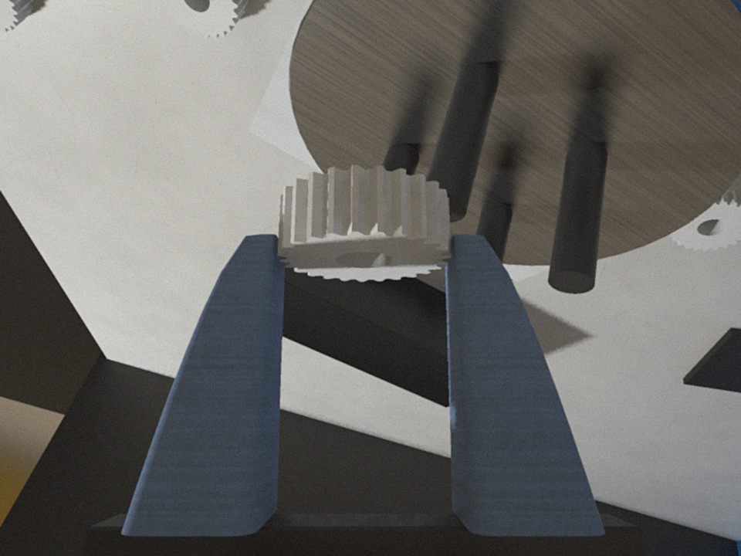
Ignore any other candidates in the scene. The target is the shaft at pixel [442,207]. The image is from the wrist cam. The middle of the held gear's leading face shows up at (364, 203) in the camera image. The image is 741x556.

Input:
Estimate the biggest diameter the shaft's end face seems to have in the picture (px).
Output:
49

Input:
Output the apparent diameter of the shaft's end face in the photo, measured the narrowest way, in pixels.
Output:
29

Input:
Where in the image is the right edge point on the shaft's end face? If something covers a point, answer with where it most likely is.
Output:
(465, 215)

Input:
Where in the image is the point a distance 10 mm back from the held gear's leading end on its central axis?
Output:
(364, 246)

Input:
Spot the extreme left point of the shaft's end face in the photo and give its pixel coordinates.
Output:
(419, 200)

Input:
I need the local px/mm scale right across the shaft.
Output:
4.0

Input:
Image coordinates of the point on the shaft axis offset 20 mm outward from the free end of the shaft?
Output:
(423, 275)

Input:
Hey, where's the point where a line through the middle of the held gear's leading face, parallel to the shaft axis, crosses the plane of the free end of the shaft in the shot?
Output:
(380, 159)

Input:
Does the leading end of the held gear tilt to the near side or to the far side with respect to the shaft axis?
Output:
near side

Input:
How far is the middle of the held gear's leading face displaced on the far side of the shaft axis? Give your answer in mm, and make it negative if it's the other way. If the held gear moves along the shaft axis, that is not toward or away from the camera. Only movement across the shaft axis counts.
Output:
-11

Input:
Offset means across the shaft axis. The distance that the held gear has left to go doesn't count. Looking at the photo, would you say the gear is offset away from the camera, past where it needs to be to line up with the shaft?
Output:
No

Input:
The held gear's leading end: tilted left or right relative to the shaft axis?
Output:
left

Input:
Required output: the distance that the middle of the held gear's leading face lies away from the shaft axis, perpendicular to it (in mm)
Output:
21
